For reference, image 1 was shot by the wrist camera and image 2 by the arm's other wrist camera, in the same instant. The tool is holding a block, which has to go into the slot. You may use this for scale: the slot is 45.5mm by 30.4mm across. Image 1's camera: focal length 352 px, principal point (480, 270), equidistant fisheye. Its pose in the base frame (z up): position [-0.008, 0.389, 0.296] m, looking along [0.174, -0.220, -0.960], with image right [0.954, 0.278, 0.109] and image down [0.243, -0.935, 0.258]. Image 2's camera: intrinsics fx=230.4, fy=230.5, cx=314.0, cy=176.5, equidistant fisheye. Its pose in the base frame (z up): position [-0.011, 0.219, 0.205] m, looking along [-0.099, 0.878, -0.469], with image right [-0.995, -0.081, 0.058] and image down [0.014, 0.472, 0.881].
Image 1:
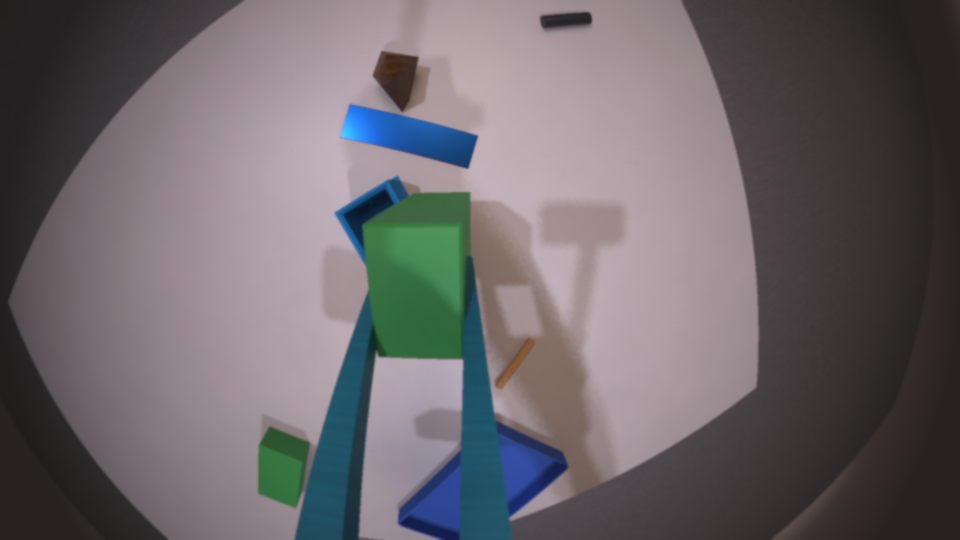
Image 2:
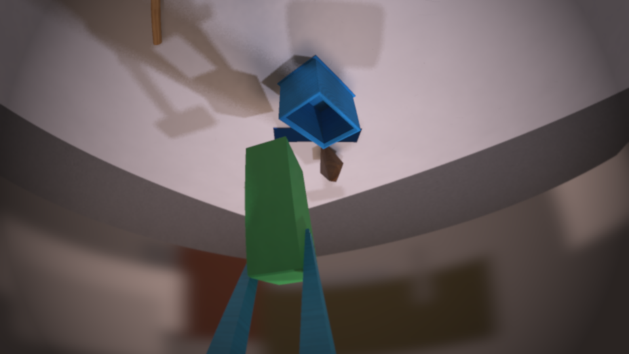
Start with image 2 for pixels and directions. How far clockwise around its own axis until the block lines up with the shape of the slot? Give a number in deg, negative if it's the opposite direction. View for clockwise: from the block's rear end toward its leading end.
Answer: -28
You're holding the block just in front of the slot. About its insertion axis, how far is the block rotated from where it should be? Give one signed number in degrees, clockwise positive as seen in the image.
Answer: +28°
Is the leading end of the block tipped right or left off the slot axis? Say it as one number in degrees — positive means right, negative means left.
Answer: -5
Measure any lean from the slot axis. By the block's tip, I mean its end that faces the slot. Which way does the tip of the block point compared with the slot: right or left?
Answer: Left
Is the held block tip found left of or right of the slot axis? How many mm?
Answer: 34.2 mm left
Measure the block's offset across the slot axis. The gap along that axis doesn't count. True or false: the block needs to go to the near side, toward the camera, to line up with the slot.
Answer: True
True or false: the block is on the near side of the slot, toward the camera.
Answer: False
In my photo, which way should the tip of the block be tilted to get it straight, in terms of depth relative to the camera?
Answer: Toward the camera
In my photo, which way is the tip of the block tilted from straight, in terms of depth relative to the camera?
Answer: Away from the camera
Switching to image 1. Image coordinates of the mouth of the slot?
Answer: (382, 235)
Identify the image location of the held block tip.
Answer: (443, 233)
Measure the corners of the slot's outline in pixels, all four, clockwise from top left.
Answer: (341, 215), (385, 188), (423, 255), (380, 279)
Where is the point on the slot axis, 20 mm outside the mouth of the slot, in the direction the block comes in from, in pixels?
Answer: (376, 241)
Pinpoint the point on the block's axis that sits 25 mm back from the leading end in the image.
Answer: (437, 246)
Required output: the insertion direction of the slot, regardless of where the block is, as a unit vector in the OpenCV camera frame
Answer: [-0.11, -0.26, 0.96]
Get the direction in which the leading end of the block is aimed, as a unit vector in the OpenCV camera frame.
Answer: [0.00, -0.32, 0.95]
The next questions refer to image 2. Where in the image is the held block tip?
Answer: (276, 159)
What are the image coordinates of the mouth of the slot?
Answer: (321, 124)
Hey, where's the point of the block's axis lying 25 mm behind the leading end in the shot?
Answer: (278, 189)
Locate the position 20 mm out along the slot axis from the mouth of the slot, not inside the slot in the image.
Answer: (323, 146)
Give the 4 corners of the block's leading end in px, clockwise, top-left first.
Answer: (247, 147), (284, 136), (301, 170), (269, 178)
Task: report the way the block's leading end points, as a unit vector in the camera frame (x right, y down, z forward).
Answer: [-0.15, -0.83, 0.53]
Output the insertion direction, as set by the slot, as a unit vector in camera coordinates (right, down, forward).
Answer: [-0.06, -0.88, 0.47]
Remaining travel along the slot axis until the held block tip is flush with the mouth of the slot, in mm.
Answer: 22.3 mm
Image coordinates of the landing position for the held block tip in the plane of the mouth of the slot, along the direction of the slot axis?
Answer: (277, 135)
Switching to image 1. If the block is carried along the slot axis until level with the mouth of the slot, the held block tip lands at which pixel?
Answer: (443, 227)
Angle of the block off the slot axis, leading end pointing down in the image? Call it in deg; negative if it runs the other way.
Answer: -3
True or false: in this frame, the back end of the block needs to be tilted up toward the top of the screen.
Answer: True
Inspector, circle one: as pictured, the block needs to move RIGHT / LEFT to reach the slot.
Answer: Left
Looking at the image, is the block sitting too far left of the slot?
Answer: No
